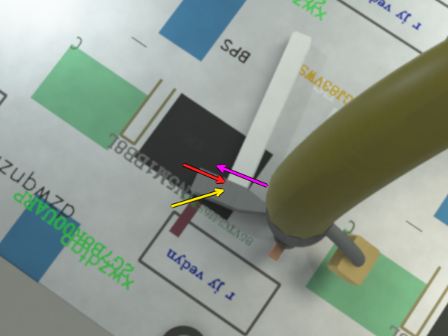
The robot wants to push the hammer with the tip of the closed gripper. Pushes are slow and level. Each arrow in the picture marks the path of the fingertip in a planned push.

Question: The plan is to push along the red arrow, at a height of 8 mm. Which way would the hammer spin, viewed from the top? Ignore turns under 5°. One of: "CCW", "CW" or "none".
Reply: none
